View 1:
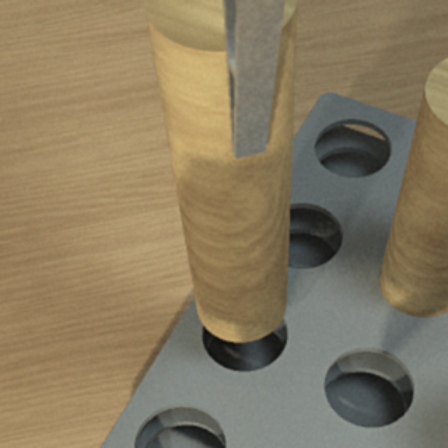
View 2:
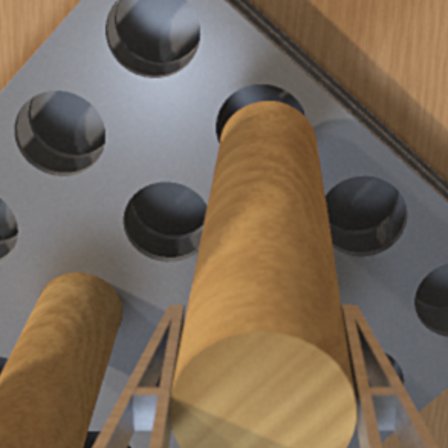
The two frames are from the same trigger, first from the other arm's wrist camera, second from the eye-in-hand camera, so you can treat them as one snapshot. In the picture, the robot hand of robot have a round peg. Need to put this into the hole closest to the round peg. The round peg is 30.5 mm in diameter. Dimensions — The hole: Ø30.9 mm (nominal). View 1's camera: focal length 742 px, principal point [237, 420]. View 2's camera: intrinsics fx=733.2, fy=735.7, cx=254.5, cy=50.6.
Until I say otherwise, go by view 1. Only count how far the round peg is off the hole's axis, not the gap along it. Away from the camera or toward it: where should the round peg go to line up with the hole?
Toward it
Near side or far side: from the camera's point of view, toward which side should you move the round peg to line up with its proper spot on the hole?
Near side
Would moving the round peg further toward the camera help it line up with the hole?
Yes
